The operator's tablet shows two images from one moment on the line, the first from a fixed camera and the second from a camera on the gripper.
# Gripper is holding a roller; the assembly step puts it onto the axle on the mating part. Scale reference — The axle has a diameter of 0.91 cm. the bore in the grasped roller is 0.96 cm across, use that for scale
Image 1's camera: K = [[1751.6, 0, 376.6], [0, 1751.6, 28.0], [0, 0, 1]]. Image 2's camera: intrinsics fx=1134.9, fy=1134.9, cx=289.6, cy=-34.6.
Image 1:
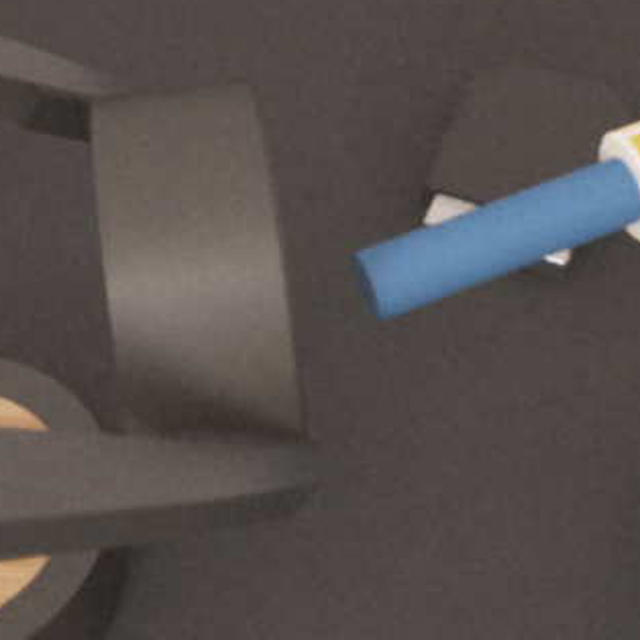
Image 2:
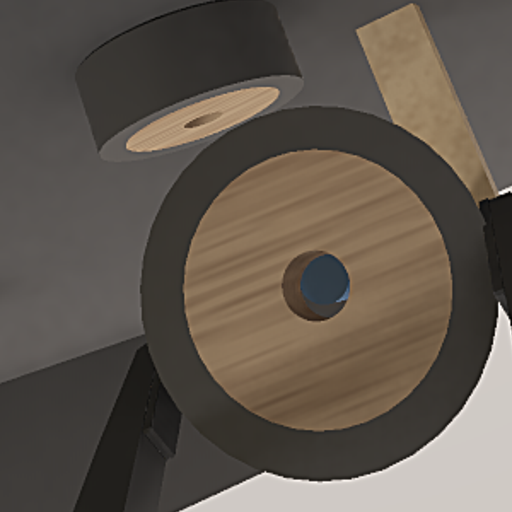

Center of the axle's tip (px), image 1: [365, 288]
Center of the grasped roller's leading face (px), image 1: [280, 278]
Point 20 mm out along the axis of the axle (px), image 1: [214, 344]
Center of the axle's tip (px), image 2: [322, 276]
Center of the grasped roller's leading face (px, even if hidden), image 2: [330, 285]
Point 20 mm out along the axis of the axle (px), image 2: [278, 286]
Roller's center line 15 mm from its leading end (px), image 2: [319, 285]
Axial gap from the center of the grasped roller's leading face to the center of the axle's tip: 0.010 m
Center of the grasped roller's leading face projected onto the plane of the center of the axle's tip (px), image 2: [349, 280]
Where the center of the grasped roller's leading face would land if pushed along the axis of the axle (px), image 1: [351, 252]

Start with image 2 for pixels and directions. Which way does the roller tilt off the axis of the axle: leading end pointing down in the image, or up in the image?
Down

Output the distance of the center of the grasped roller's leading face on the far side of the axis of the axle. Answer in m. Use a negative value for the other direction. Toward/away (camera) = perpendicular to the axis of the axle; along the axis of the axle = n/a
-0.004

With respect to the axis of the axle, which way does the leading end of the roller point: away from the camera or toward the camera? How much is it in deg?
Away, 14 deg

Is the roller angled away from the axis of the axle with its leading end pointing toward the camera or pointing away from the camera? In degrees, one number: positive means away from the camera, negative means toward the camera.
14

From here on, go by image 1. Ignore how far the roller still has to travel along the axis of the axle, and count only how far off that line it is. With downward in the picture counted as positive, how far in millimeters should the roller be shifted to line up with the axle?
+5 mm

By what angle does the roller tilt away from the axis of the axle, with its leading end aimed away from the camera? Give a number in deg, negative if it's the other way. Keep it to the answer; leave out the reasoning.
-8

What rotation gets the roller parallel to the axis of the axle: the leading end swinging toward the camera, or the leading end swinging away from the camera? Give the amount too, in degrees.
Away, 8 deg
